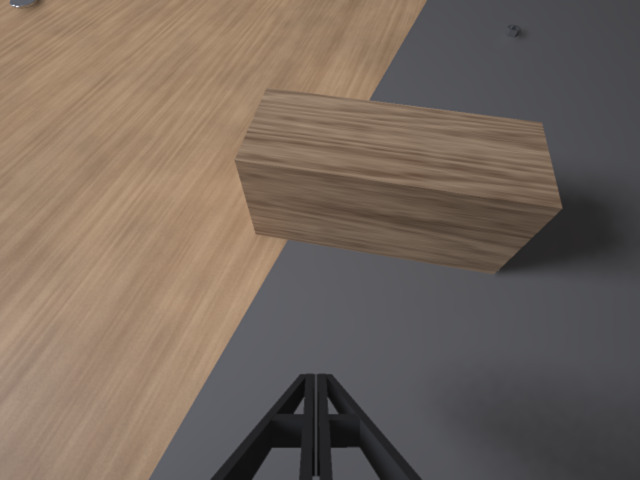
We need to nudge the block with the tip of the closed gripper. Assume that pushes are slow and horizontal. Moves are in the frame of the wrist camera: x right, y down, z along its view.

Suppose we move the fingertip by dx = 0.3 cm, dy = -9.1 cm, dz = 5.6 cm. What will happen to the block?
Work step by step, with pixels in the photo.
The push goes from (315, 382) to (323, 131).
In the photo, it goes mostly up.
The center of mass is at (384, 184). Projected to the push's height, it's at (389, 162).
The push's line passes left of the center of mass.
Pushing up, left of the center of mass, turns it clockwise.
Answer: It slides, and turns clockwise by about 30° (seen from above).
